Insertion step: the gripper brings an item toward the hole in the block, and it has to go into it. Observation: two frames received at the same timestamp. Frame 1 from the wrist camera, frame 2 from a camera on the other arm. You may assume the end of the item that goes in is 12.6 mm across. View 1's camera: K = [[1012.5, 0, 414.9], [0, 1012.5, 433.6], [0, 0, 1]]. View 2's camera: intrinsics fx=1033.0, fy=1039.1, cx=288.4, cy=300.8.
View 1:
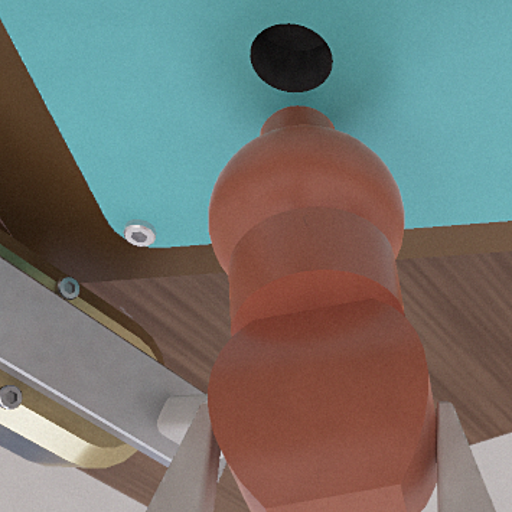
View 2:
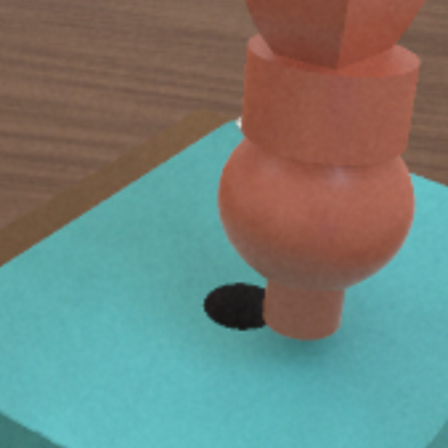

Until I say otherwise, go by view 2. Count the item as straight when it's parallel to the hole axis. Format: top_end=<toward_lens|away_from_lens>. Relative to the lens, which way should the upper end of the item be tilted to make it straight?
top_end=toward_lens

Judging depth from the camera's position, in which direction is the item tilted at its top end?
Away from the camera's position

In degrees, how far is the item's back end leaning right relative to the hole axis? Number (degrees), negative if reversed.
1

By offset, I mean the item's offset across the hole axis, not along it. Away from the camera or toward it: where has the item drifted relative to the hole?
Toward it
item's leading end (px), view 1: [298, 136]
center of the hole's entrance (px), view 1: [291, 59]
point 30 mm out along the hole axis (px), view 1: [277, 200]
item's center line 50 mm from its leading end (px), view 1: [323, 369]
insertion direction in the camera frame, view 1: [0.00, -0.85, 0.52]
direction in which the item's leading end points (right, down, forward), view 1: [-0.14, -0.80, 0.58]
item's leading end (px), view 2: [301, 320]
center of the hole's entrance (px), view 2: [241, 305]
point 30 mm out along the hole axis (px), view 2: [251, 146]
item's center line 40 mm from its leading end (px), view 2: [331, 74]
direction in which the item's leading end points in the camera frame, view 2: [-0.10, 0.88, 0.47]
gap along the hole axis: 3.6 mm
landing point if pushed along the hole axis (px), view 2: [299, 338]
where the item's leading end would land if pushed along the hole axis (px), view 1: [299, 121]

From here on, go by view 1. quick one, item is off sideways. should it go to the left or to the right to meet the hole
to the left

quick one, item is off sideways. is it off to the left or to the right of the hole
to the right
